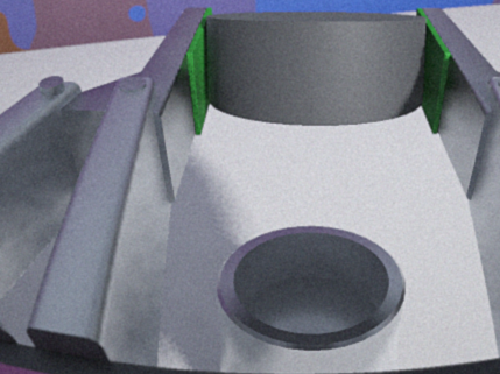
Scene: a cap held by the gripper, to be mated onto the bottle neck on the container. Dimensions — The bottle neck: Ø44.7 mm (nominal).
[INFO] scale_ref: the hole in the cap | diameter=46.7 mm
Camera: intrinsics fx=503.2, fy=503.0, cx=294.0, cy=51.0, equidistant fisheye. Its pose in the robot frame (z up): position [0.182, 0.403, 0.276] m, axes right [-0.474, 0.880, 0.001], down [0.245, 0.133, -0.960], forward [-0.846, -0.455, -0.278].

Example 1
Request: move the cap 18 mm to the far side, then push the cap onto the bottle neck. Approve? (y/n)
No. That move goes the wrong way. Swing the cap's back end 9° to the near side, pivoting on its lower end. Move the cap 18 mm to the near side. Then slide it straight on.

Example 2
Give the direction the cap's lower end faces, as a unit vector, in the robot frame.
[0.15, 0.08, -0.99]

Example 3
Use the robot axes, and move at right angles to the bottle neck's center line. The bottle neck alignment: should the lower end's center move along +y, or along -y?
+y

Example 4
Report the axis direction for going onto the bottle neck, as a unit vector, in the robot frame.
[0.00, 0.00, -1.00]

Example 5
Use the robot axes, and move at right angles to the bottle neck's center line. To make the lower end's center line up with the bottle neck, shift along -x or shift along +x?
+x
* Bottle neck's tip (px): (311, 277)
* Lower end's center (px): (315, 98)
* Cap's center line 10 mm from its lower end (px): (315, 55)
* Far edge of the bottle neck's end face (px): (312, 225)
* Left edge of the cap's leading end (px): (210, 96)
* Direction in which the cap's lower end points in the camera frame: [0.00, 0.99, 0.12]

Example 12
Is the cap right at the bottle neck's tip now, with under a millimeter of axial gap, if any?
No
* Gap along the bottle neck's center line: 39 mm
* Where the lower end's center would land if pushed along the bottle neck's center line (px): (312, 232)
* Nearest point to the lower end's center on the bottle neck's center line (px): (314, 131)
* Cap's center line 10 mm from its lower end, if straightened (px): (316, 57)
